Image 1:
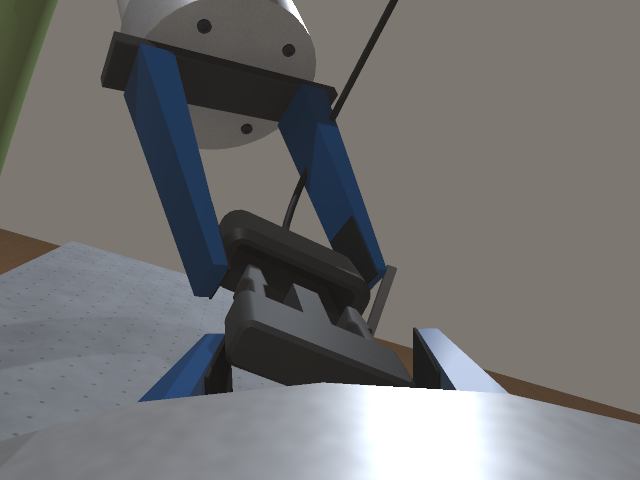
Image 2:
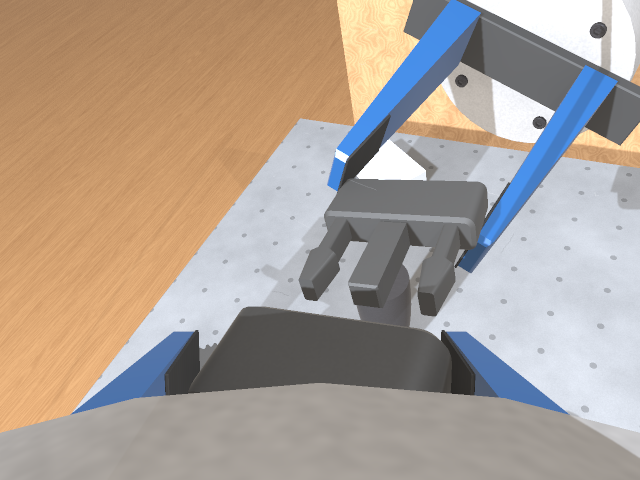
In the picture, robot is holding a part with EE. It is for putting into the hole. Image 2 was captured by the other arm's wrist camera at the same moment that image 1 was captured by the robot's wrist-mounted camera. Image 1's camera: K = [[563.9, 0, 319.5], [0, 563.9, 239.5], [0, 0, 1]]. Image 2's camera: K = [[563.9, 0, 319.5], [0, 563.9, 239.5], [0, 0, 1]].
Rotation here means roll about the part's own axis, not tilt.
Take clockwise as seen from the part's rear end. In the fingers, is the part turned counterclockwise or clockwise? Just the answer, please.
clockwise
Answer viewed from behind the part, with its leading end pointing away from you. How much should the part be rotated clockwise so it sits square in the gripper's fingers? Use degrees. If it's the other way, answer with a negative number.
-29
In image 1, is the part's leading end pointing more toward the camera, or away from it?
away
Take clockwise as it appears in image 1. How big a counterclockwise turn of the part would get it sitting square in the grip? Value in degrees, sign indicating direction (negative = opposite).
29
